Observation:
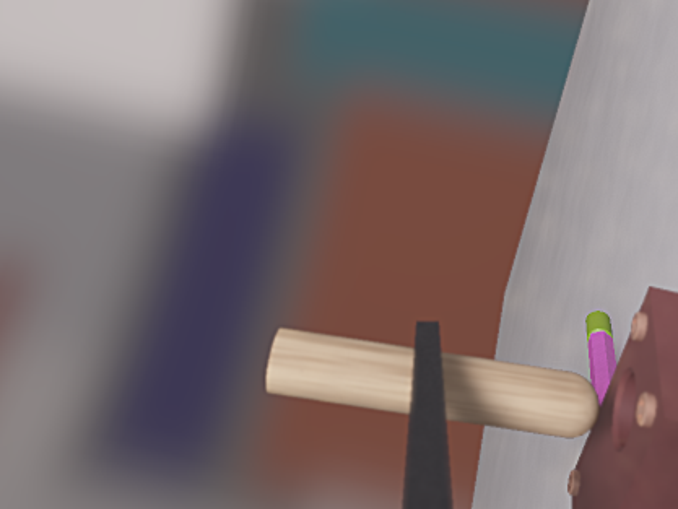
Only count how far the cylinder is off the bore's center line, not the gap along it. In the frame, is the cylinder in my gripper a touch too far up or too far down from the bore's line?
down

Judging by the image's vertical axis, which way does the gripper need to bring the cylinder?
Up

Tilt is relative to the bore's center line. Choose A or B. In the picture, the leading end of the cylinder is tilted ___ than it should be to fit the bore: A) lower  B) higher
B

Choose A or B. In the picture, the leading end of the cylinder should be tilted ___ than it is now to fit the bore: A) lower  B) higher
A

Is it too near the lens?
No

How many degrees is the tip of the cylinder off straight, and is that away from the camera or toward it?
3°, away from the camera

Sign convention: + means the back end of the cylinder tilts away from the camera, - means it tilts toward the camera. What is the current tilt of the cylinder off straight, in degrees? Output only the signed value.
-3
